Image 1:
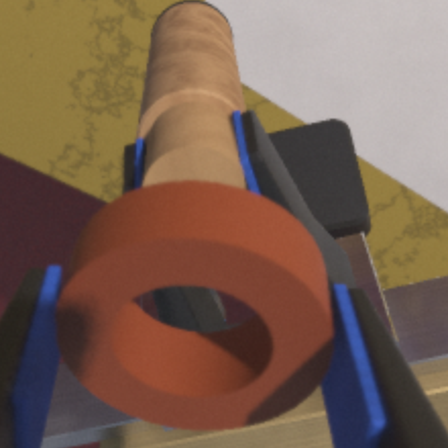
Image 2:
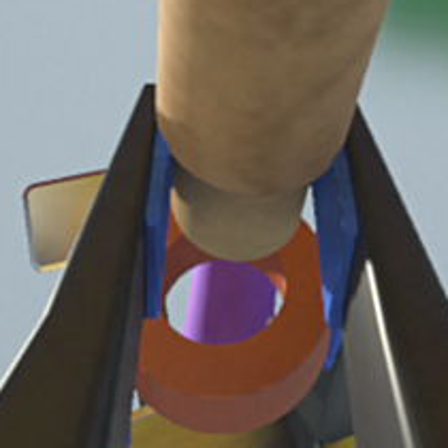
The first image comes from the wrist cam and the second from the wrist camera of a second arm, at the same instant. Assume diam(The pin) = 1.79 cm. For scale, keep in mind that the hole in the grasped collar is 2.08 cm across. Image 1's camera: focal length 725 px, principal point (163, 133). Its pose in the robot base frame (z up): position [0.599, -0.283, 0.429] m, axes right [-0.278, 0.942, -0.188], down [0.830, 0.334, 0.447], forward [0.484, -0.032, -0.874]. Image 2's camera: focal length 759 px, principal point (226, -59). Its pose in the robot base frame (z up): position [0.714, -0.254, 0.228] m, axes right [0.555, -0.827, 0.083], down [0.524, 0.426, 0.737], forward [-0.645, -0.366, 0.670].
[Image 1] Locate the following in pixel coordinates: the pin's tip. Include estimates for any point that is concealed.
(193, 192)
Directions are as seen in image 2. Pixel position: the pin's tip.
(237, 196)
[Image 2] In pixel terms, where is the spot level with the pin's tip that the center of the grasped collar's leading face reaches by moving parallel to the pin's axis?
(234, 193)
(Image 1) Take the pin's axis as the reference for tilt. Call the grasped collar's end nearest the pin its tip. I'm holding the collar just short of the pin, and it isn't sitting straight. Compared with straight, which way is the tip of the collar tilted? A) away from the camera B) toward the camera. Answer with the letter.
B
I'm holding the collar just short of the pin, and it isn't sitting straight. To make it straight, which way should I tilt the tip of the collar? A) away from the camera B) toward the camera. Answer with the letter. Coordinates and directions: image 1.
A
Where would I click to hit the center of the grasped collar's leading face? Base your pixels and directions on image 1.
(197, 280)
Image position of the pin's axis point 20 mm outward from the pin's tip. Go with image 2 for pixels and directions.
(225, 265)
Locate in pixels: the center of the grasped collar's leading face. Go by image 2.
(220, 279)
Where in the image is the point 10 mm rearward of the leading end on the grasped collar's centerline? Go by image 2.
(222, 313)
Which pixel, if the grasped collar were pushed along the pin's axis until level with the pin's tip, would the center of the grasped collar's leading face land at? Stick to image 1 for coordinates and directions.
(195, 190)
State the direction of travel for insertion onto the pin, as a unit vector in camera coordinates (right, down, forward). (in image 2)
[0.08, -0.75, -0.66]
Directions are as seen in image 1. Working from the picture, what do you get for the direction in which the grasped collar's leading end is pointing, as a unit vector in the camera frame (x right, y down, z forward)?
[0.11, -0.55, 0.83]
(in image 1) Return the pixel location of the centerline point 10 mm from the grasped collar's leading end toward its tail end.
(191, 336)
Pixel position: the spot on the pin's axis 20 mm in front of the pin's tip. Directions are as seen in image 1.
(194, 260)
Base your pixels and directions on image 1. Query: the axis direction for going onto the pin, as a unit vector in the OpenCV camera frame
[0.03, -0.42, 0.91]
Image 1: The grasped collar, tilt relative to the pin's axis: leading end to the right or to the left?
right
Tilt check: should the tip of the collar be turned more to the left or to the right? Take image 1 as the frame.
left
